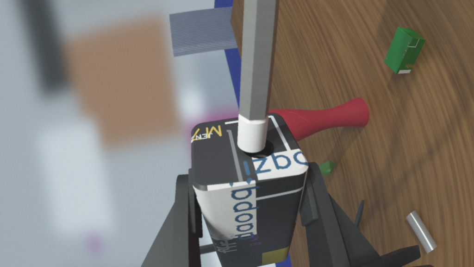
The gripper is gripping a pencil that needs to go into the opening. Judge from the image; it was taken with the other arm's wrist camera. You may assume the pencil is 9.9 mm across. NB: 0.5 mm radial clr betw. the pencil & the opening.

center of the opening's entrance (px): (259, 146)
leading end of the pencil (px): (251, 146)
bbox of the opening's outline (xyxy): [244, 137, 274, 156]
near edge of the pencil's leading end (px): (251, 152)
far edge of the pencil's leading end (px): (251, 139)
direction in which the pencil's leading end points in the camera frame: [-0.04, 0.83, 0.56]
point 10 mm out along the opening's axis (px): (258, 123)
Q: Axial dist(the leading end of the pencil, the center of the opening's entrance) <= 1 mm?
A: yes
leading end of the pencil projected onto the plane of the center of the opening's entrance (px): (251, 147)
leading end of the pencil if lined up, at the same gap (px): (259, 145)
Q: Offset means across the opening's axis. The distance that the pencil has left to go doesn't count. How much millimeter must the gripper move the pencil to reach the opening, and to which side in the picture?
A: 2.9 mm to the right
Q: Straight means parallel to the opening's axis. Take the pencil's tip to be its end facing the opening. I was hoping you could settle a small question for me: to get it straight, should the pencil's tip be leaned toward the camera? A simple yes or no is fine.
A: No
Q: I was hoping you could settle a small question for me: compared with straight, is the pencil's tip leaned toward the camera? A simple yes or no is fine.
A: Yes
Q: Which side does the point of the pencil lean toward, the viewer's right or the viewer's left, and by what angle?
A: The viewer's left, 6°
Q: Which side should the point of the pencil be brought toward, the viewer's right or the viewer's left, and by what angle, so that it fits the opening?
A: The viewer's right, 6°
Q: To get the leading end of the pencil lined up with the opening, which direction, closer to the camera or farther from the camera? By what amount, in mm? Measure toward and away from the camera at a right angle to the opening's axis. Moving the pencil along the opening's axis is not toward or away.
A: 0.4 mm farther
